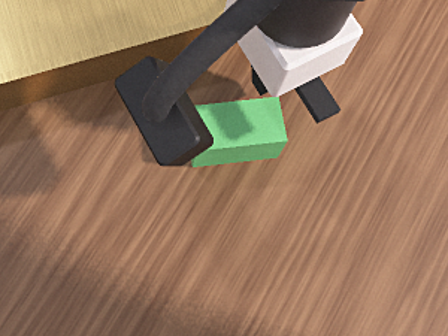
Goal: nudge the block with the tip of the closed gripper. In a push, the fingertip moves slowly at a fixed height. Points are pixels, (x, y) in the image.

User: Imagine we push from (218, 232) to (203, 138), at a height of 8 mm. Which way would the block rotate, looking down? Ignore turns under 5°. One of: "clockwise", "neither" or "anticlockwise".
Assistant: clockwise
